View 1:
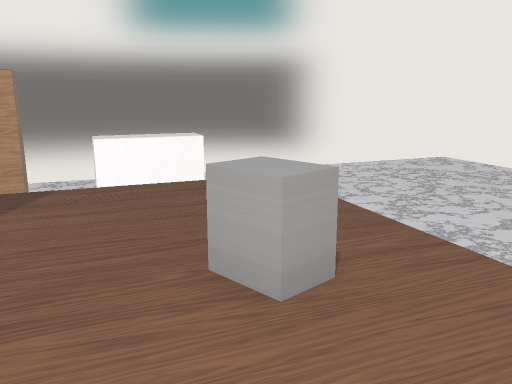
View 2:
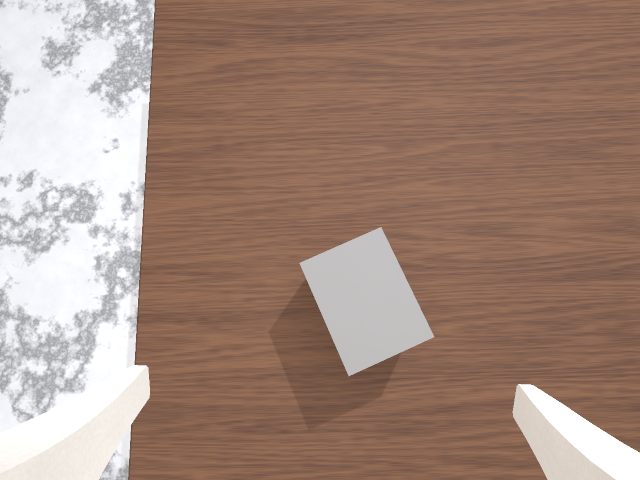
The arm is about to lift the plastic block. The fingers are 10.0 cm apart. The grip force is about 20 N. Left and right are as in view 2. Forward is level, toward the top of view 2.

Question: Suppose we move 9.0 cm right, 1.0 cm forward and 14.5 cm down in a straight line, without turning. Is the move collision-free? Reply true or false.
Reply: false
